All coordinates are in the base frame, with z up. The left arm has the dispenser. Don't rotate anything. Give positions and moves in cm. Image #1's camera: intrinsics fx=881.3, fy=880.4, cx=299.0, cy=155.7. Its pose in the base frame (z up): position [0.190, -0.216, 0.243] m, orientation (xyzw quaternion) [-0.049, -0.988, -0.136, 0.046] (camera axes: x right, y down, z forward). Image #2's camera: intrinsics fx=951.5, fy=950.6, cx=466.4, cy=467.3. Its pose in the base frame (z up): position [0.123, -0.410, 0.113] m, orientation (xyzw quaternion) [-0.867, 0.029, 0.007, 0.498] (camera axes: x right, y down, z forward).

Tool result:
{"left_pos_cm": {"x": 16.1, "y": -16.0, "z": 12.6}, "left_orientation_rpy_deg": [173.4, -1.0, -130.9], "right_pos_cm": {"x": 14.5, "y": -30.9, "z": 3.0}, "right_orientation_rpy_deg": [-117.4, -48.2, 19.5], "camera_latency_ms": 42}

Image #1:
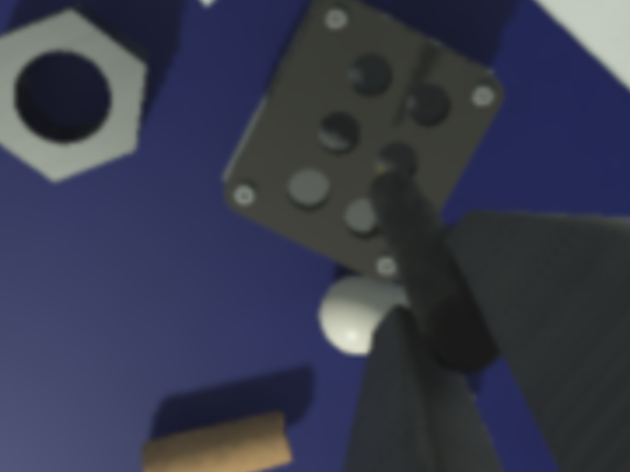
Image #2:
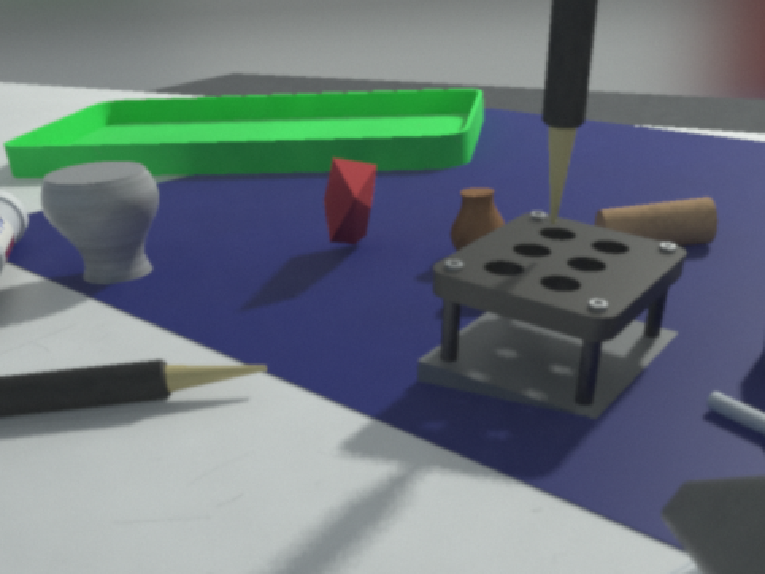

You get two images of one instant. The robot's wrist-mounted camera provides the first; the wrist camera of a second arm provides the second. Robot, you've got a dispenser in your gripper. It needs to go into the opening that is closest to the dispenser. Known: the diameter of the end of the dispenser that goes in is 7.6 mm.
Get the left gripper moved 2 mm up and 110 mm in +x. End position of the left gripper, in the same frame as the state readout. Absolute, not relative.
{"x": 27.1, "y": -16.0, "z": 12.8}
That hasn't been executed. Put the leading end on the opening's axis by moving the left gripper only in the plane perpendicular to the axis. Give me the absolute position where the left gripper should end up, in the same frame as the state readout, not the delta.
{"x": 15.6, "y": -15.9, "z": 12.7}
